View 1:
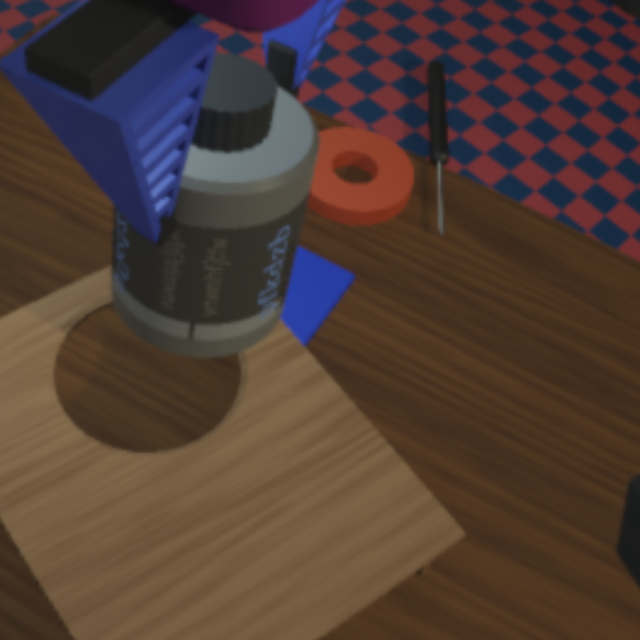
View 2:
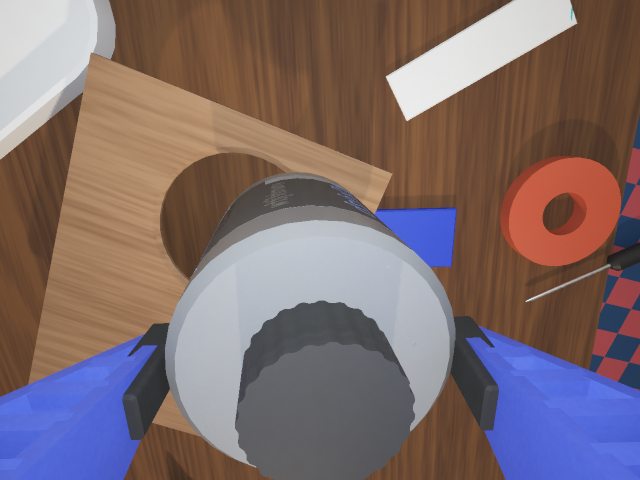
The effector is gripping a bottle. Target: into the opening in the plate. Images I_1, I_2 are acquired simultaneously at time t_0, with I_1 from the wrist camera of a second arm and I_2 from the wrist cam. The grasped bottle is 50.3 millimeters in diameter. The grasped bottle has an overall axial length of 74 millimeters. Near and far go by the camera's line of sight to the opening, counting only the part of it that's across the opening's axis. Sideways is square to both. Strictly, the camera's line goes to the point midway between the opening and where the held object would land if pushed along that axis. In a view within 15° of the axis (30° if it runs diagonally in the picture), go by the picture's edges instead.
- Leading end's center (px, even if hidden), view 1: (197, 294)
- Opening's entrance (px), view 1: (147, 367)
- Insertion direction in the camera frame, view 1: [-0.05, 0.61, 0.79]
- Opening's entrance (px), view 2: (236, 232)
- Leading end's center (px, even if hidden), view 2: (296, 249)
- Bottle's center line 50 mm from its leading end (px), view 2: (311, 329)
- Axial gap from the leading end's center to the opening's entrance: 13.3 mm
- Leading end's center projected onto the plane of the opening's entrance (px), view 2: (298, 237)
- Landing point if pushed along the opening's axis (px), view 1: (196, 321)
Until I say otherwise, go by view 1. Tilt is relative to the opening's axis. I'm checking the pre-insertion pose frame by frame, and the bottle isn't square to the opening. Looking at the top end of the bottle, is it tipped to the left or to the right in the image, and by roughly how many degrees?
To the right, about 3°
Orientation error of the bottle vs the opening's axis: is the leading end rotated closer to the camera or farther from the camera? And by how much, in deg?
Closer, 5°
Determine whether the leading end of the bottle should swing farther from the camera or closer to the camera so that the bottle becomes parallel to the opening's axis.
Farther
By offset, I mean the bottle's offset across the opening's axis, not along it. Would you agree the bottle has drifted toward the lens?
No
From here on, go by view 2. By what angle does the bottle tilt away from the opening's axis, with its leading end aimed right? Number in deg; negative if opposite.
-5
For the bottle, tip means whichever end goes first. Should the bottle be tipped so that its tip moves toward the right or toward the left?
Its tip should move toward the right.
